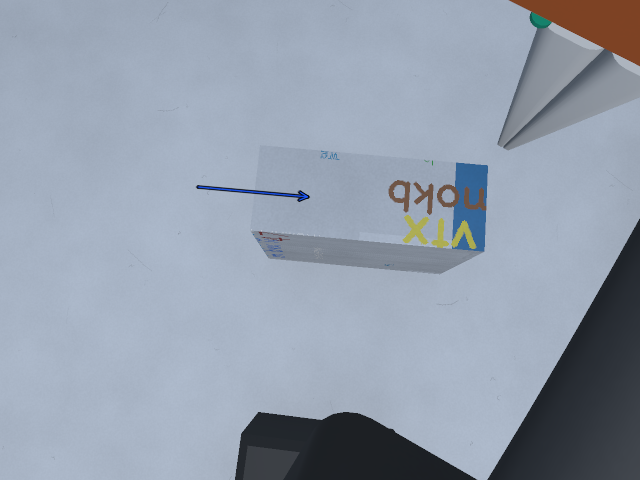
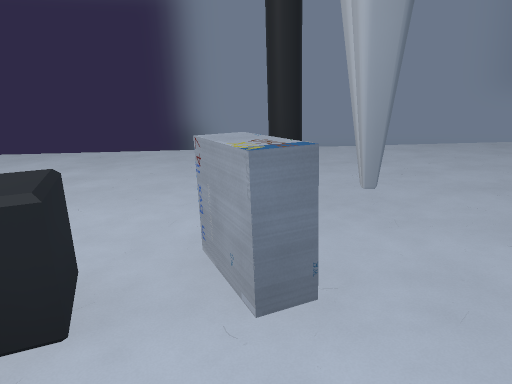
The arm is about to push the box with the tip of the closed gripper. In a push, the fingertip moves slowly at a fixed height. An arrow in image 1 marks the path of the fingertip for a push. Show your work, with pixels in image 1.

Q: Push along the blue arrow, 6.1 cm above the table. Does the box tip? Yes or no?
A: Center of mass: (362, 218)
Path: (198, 187) to (307, 196)
The push is 6.1 cm up, and the edge of the base is 3.9 cm past the center of mass.
Tipping takes table friction over about 0.6, and most tables have less.
Answer: No
